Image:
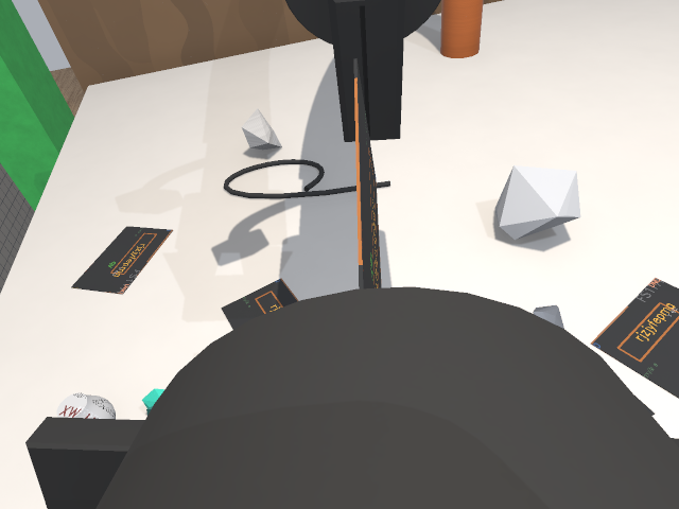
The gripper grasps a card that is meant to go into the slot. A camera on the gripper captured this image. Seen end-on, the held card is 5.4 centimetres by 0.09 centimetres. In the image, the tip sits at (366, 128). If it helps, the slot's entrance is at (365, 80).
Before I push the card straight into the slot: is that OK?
Not yet. Twist the card 4° clockwise, as seen from its back end. Then guide it straight in.

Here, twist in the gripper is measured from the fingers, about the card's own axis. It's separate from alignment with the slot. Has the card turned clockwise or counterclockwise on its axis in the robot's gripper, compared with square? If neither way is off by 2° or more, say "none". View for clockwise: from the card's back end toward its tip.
Counterclockwise

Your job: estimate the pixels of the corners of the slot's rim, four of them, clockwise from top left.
(359, 8), (364, 7), (370, 134), (366, 135)

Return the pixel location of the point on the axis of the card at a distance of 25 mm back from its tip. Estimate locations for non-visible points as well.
(369, 189)

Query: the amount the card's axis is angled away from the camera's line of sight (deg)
45

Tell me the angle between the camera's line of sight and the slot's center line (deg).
40

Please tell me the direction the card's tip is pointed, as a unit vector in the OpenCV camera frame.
[0.00, -0.87, 0.49]

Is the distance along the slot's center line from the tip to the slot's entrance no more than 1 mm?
No

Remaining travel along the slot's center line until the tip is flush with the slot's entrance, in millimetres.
22.6 mm

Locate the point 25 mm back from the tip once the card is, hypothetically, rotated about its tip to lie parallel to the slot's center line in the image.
(368, 189)

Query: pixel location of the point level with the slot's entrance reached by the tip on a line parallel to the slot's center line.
(365, 81)
